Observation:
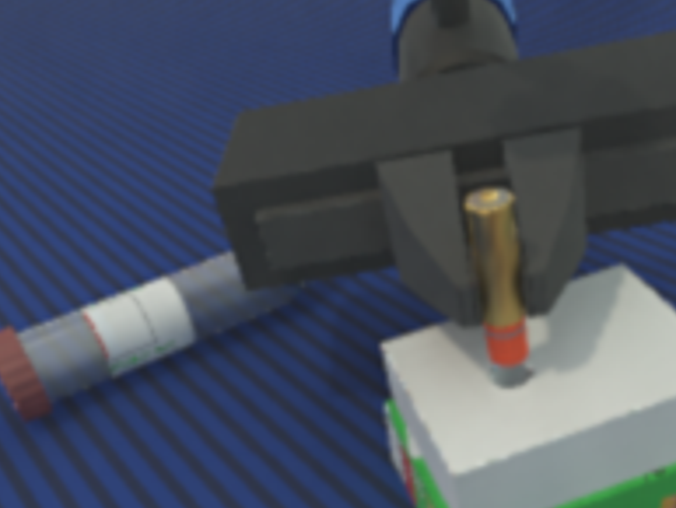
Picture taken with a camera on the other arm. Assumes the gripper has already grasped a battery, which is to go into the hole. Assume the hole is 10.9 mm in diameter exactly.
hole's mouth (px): (511, 374)
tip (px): (508, 355)
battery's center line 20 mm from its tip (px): (500, 289)
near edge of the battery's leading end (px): (510, 367)
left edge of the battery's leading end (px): (489, 357)
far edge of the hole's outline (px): (509, 362)
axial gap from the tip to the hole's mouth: 6.4 mm
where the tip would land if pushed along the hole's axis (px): (511, 374)
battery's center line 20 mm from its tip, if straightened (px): (500, 289)
